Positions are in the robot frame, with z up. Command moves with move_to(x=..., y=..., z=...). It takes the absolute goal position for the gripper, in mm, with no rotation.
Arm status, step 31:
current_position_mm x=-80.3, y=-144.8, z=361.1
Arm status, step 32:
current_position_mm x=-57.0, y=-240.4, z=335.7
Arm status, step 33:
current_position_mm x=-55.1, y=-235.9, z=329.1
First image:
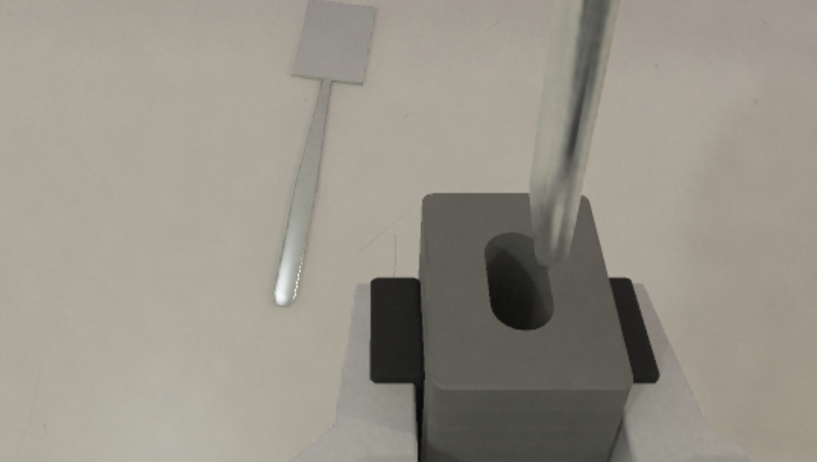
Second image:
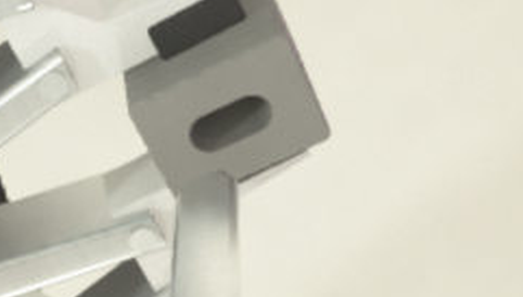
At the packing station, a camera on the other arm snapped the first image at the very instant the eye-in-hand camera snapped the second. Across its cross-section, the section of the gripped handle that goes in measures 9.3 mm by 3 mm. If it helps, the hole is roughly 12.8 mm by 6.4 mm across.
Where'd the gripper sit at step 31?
x=-80.3, y=-144.8, z=361.1
